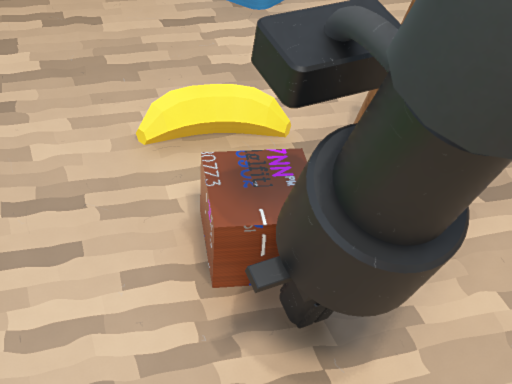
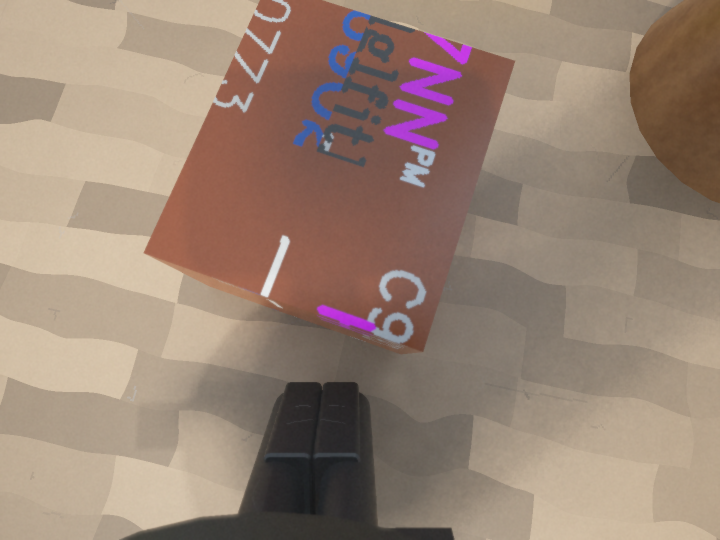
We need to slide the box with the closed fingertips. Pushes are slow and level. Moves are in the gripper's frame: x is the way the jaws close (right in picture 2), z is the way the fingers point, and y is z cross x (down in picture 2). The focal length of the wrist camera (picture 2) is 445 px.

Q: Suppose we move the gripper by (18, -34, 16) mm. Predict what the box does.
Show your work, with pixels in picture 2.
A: The push goes from (322, 421) to (386, 285).
In picture 2, it goes mostly up.
The center of mass is at (341, 189). Projected to the push's height, it's at (342, 206).
The push's line passes right of the center of mass.
Pushing up, right of the center of mass, turns it counterclockwise.
Answer: It slides, and turns counterclockwise by about 25° (seen from above).
